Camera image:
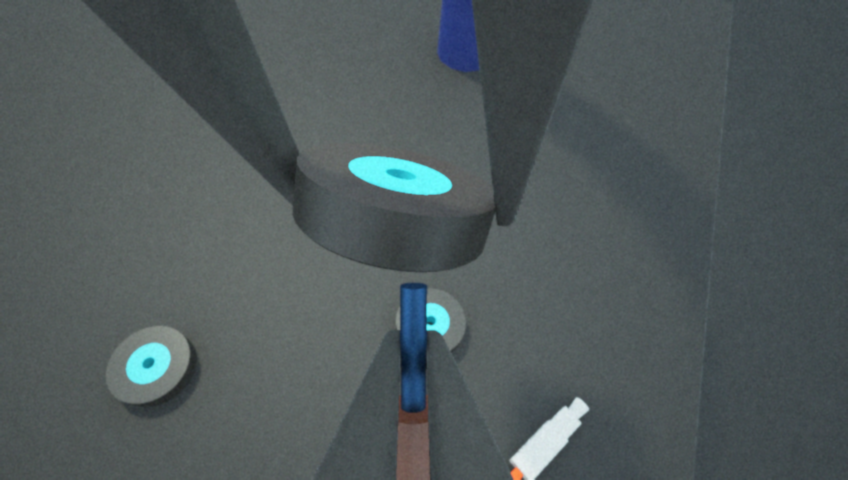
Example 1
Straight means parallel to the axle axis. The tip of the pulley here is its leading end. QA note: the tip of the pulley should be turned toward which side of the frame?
Right
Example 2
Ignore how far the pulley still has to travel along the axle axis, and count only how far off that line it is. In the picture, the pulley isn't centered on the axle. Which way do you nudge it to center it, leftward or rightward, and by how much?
Rightward, 5 mm
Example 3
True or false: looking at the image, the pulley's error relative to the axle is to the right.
False
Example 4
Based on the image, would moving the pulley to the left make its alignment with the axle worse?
Yes
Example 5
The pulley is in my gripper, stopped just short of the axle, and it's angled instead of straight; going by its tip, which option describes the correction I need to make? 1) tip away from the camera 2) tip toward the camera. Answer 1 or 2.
2
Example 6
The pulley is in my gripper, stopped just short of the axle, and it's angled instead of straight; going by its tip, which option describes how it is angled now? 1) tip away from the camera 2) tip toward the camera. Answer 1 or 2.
1
